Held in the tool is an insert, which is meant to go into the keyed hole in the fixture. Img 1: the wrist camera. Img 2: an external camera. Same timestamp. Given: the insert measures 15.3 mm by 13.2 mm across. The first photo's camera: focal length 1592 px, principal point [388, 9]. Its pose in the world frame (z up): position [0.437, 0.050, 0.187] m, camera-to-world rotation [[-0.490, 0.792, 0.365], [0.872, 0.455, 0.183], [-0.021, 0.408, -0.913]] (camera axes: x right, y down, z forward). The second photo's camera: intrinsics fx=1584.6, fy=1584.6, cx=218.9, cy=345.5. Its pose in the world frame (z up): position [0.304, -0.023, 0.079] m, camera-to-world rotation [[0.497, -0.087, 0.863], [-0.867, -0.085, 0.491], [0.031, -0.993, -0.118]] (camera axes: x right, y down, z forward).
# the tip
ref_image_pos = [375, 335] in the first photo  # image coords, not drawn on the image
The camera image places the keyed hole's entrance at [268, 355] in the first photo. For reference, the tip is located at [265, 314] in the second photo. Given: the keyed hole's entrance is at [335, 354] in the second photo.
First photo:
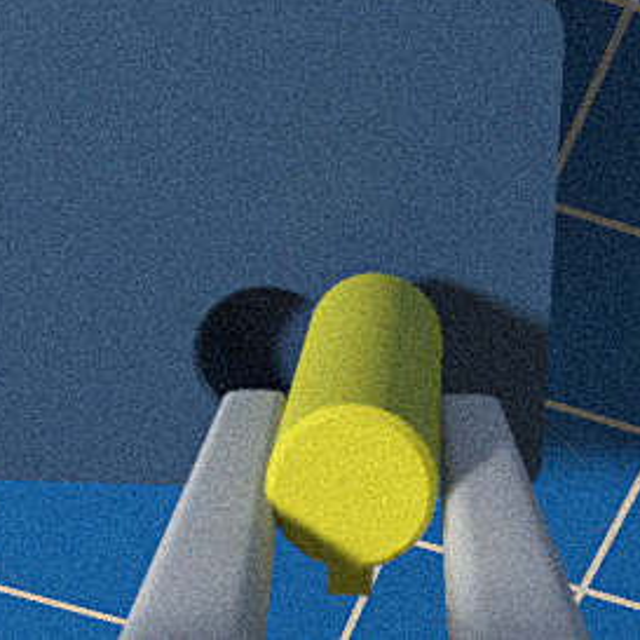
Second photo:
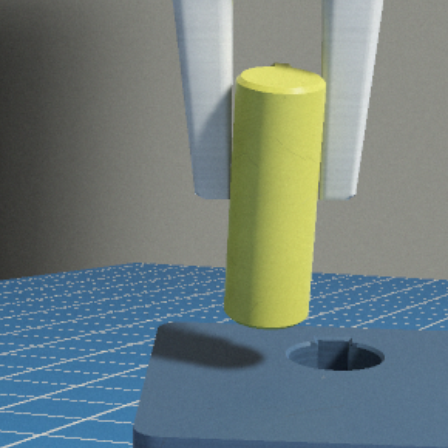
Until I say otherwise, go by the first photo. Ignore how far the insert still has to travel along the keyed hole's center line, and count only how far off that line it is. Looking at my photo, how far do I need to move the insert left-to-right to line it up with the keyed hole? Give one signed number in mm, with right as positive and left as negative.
-11 mm

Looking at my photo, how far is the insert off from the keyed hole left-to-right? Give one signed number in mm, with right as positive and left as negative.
+11 mm

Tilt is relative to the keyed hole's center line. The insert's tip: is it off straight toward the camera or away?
Away, by 7°.

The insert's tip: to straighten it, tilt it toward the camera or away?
Toward, by 7°.

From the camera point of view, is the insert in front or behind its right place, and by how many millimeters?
In front, 8 mm

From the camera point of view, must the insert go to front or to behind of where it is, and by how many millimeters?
To behind, 8 mm

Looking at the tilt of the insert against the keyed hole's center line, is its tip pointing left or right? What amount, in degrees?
2 degrees right

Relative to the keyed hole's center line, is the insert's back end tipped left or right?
Left
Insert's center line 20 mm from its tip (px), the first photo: [364, 407]
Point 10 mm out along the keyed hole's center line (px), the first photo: [259, 399]
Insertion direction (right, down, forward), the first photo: [0.02, -0.23, 0.97]
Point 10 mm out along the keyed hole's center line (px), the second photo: [338, 295]
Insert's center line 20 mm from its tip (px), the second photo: [273, 192]
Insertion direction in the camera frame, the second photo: [-0.02, 0.95, 0.30]
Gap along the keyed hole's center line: 0.008 m
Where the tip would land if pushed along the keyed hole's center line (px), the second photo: [264, 365]
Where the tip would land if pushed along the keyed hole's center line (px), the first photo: [377, 301]
